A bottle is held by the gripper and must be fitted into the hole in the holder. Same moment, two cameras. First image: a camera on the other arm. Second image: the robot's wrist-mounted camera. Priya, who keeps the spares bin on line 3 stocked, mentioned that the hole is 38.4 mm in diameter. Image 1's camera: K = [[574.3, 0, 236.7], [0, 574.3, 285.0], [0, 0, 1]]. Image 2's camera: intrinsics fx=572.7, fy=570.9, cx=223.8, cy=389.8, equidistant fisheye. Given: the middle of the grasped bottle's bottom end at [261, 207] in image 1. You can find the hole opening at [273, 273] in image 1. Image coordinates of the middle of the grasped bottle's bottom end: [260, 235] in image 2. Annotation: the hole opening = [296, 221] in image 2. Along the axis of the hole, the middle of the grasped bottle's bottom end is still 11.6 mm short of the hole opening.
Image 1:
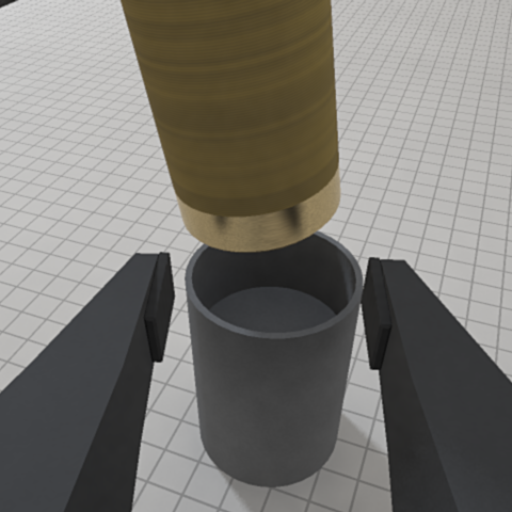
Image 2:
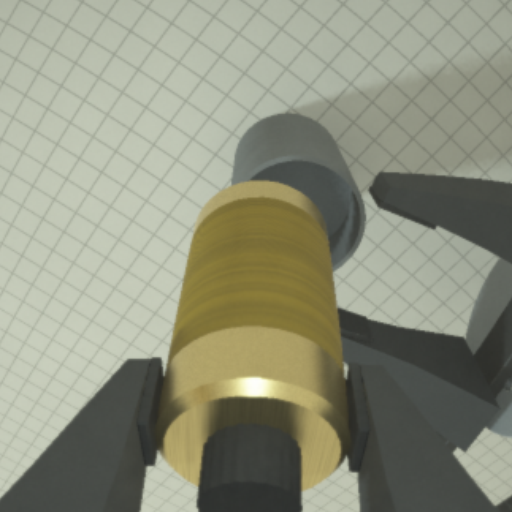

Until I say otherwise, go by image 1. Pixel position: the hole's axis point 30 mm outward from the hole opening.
[277, 159]

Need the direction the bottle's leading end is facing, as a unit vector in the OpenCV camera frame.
[0.16, 0.73, 0.67]

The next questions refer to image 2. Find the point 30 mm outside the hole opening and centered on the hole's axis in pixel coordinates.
[303, 267]

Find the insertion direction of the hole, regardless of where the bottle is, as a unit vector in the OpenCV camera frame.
[0.05, -0.64, 0.77]

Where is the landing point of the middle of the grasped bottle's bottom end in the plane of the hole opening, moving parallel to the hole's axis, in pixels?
[260, 220]

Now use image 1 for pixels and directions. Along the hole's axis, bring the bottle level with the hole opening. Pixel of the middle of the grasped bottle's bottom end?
[260, 246]

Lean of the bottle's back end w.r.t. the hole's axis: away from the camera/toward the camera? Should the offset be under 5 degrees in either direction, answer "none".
none

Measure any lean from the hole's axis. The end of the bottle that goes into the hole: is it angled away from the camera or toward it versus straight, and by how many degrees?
Away from the camera, 1.7°

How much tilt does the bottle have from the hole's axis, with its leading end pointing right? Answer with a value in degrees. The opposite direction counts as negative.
8.4

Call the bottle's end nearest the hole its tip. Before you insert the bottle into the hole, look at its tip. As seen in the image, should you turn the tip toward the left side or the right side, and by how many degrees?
The left side, 8.4 degrees

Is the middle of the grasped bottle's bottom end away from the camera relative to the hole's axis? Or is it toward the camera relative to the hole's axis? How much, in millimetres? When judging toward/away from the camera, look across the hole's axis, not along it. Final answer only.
away, 10 mm

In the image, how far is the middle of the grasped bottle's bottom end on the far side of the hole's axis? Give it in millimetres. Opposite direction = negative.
10

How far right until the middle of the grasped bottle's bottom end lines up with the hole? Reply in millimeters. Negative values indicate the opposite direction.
3

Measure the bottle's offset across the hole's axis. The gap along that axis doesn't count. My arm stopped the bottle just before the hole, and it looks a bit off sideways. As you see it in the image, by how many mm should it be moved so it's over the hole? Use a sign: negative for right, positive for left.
-3 mm

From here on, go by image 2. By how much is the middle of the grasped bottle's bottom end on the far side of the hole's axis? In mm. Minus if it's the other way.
-1

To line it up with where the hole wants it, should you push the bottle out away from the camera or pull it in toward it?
Push out

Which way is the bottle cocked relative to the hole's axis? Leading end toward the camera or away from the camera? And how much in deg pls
toward, 8.4 degrees

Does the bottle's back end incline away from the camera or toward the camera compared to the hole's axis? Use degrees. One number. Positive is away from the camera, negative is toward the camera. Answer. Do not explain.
8.4
